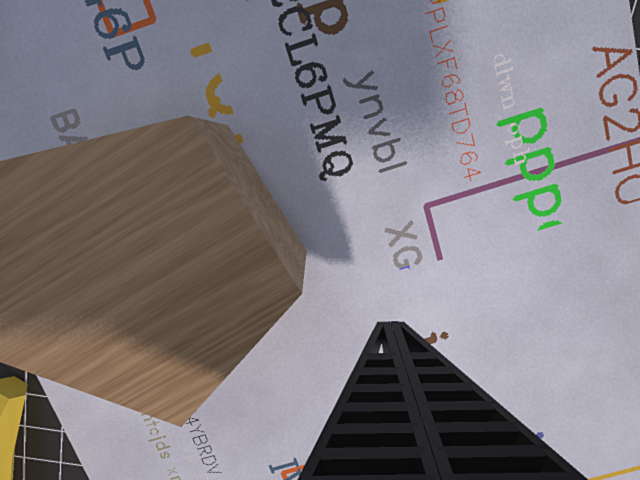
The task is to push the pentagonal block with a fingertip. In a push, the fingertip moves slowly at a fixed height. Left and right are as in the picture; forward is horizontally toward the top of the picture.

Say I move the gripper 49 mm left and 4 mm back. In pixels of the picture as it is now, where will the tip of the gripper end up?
[211, 342]

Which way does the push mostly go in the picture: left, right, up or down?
left

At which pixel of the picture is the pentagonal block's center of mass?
[162, 257]

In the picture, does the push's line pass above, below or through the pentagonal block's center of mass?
Below it

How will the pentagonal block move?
It slides, and turns clockwise by about 20° (seen from above).

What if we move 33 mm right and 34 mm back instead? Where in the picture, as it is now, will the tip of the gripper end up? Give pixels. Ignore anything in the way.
[499, 437]

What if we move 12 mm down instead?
[383, 313]

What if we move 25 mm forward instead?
[393, 240]

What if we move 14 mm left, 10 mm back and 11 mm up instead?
[339, 386]
